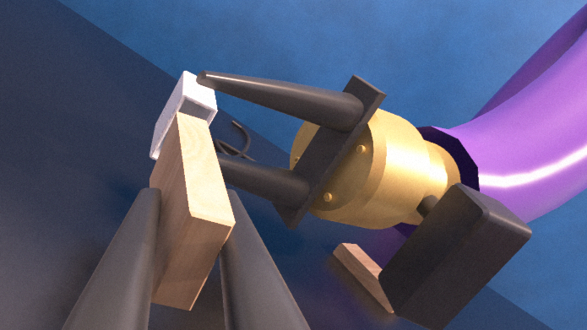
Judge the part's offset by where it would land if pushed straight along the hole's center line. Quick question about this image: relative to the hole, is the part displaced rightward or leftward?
It's displaced leftward.

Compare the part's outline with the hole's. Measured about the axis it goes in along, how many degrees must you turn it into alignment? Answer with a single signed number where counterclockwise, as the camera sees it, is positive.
-6 degrees

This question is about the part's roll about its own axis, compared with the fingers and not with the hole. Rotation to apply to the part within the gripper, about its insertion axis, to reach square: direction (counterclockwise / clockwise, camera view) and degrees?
counterclockwise, 20°

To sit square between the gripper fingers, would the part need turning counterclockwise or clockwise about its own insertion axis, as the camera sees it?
Counterclockwise

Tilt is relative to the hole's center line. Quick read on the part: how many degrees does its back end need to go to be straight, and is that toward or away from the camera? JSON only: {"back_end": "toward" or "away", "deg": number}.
{"back_end": "toward", "deg": 2}

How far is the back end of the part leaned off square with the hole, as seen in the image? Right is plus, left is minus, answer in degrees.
5°

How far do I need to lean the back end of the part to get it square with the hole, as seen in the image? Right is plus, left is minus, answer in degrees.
-5°

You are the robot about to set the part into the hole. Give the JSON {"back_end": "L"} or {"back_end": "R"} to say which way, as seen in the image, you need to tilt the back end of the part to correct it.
{"back_end": "L"}

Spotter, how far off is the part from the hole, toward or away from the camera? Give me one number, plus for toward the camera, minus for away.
+8.1 mm
